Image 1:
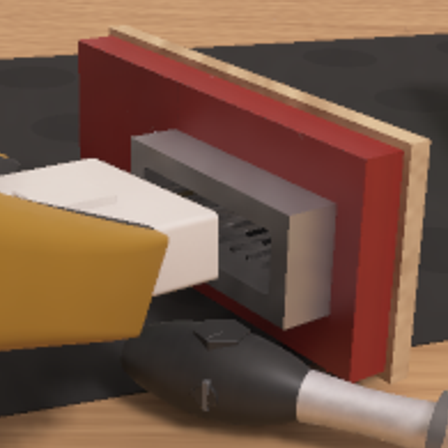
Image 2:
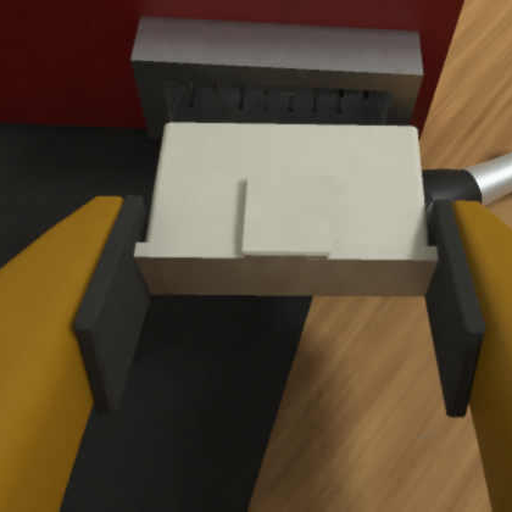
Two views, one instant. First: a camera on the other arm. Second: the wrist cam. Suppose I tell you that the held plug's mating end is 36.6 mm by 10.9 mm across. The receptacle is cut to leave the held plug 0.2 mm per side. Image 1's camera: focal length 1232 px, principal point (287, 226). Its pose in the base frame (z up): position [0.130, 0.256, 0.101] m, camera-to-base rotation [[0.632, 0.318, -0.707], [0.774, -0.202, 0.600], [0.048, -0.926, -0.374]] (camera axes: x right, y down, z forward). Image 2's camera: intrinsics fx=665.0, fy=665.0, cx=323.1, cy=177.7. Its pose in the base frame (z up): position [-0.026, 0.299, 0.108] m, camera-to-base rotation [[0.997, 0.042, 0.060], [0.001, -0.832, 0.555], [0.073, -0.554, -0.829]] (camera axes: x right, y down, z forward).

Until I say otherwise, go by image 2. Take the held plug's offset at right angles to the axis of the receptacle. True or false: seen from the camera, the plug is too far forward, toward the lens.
True
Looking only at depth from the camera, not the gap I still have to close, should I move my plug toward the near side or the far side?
Toward the far side.
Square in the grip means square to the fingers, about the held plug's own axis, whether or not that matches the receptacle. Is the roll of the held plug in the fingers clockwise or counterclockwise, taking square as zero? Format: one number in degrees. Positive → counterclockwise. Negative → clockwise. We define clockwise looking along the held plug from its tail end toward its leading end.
0
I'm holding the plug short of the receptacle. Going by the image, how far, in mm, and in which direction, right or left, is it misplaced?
2.5 mm, right
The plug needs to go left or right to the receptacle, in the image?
Left
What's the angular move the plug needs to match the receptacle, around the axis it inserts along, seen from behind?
3 degrees clockwise
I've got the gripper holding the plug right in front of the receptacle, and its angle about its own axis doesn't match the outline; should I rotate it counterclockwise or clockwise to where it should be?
Rotate it 3° clockwise.
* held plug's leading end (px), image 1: (152, 214)
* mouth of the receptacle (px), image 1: (202, 227)
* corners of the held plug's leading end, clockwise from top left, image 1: (92, 156), (219, 212), (219, 280), (94, 216)
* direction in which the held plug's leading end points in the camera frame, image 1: [0.77, -0.20, 0.60]
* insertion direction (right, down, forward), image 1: [0.77, -0.20, 0.60]
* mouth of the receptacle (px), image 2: (278, 108)
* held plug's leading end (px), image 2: (292, 145)
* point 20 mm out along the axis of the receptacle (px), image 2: (272, 210)
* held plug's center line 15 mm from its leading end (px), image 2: (289, 232)
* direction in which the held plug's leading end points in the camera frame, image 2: [0.00, -0.83, 0.56]
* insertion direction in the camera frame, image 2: [0.00, -0.83, 0.56]
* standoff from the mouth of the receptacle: 0.0119 m
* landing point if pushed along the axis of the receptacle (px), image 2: (294, 86)
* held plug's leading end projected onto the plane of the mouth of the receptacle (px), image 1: (212, 200)
